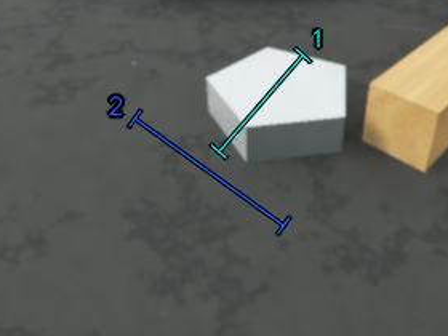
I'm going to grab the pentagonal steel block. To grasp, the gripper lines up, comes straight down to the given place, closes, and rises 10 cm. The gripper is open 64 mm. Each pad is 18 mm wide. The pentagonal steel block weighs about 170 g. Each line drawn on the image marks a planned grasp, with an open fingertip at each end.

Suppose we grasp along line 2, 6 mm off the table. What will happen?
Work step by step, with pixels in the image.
Open fingertips: [134, 118] and [283, 225]
Way in: clear.
Between the pads: nothing. They close 6 mm to the side of it.
Answer: The fingers miss it, and close on air.
